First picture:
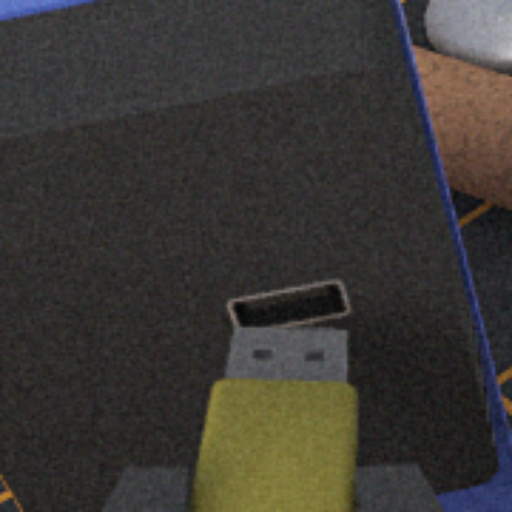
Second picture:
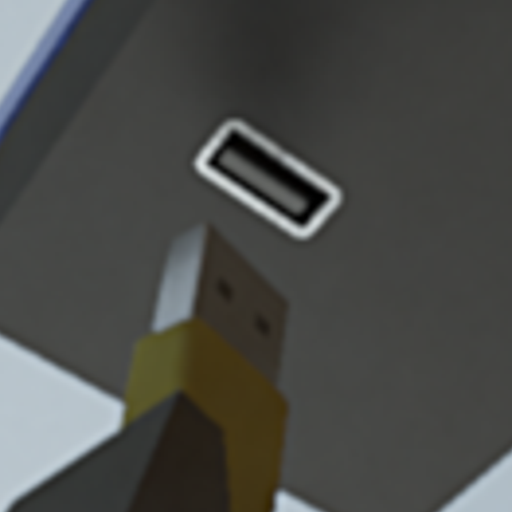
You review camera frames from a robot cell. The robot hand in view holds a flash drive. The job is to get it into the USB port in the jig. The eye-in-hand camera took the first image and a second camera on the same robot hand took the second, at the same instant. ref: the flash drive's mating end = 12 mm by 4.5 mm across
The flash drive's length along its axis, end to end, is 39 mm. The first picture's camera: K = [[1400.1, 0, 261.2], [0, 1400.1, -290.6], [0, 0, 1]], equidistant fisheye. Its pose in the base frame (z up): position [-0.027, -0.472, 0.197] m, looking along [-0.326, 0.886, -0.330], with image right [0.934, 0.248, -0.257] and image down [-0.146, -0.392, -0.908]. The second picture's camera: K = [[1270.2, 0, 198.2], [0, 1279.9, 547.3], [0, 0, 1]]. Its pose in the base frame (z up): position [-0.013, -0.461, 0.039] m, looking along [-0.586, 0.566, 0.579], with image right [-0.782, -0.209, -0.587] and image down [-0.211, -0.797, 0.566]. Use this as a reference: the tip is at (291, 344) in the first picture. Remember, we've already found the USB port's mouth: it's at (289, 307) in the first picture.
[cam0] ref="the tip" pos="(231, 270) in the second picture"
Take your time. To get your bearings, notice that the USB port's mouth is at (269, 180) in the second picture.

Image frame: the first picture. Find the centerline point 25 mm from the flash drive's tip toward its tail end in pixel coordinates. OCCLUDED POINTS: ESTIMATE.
(276, 486)

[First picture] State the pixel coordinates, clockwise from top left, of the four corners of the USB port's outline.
(230, 302), (337, 282), (347, 311), (241, 331)

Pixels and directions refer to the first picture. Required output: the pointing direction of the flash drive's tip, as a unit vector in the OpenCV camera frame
[0.07, -0.11, 0.99]

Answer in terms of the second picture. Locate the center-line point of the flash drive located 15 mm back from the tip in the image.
(210, 399)

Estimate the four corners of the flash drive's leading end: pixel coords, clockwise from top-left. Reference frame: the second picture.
(170, 239), (208, 218), (291, 301), (253, 319)

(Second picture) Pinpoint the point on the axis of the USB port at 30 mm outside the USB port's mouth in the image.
(283, 377)

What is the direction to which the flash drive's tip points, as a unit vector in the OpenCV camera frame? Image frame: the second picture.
[0.14, -0.84, 0.53]

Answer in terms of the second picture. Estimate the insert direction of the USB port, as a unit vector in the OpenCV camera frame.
[0.00, -0.72, 0.70]

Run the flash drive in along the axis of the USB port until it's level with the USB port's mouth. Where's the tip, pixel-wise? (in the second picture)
(229, 208)

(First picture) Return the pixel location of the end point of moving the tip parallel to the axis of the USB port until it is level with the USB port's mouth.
(289, 277)

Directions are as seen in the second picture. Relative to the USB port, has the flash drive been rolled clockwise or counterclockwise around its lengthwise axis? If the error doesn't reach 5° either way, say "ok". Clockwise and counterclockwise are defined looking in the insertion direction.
clockwise

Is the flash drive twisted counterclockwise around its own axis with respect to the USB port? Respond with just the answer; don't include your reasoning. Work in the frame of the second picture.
no

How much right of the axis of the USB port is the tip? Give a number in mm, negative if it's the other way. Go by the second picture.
-3.9

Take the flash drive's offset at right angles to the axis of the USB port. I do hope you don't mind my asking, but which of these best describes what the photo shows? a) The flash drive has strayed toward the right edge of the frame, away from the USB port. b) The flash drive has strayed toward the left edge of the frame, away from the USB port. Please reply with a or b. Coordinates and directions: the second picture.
b

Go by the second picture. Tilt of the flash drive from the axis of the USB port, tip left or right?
right

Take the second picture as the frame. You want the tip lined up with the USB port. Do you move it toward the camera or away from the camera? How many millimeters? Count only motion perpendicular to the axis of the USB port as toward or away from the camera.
toward, 2.7 mm

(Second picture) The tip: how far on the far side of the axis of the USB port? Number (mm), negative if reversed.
2.7

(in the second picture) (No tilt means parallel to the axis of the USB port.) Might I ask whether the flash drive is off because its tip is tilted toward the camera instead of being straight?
Yes

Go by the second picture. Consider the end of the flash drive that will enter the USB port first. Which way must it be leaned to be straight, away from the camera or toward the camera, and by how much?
Away from the camera, 11.4°
